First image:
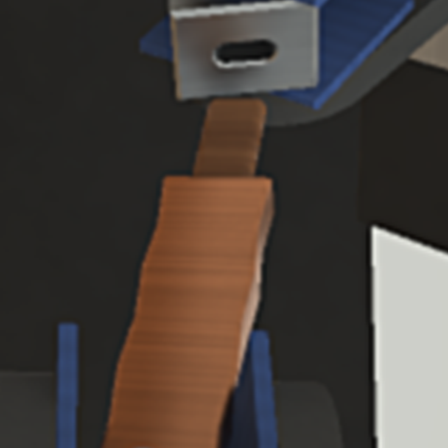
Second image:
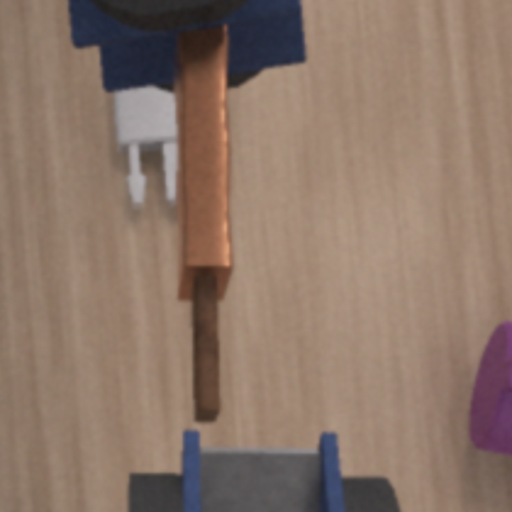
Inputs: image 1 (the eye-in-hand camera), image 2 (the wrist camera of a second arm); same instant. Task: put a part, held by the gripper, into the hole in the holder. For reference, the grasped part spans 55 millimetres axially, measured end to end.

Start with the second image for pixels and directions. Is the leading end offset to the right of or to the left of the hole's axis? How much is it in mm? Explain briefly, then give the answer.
Leading end at [206, 416], hole at [253, 448]
Gap along the axis ≈ 2.5 mm
Pushed straight in, it lands at [206, 447]
Its miss has a component of 46.7 px to the left
Scale that way ≈ 12.53 px/mm
Offset = 46.7 / 12.53 = 3.7 mm
Answer: left, 3.7 mm
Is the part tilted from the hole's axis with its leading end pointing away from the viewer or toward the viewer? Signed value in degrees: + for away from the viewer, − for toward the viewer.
-11
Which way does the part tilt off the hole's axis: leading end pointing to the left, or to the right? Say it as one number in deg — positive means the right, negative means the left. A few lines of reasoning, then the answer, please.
Leading end at [206, 416]
30 mm back along its center line: [200, 73]
If it were straight, that would be at [212, 43]
The difference has a component of 13.5 px to the left
At about 12.1 px/mm, that's 13.5 / 12.1 = 1.1 mm
Its rear end leans asin(1.1 / 30) = 2° that way, so its leading end points to the right
Answer: 2
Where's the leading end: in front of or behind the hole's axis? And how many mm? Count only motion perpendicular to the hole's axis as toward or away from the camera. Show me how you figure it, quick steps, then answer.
The second image: leading end at [206, 416], hole at [253, 448]
The first image: leading end at [237, 107], hole at [245, 53]
Let g be the gap along the axis, d the offset away from the second image's camera, and s the offset to the right in the second image
s ≈ -3.7 mm
In the second image it looks 2.5 mm out along the axis: 1.0 g - 0.01 d = 2.5
In the first image it looks -1.1 mm across the axis (right is positive): -0.99 d + 0.12 s = -1.1
Solving: g = 2.5 mm, d = 0.7 mm
Answer: behind, 0.7 mm
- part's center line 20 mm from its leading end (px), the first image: [202, 275]
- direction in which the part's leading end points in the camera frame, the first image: [0.22, -0.75, 0.63]
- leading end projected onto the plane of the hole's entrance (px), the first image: [235, 89]
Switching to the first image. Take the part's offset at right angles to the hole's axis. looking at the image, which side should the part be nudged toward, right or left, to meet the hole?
right
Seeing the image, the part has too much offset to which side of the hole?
The left
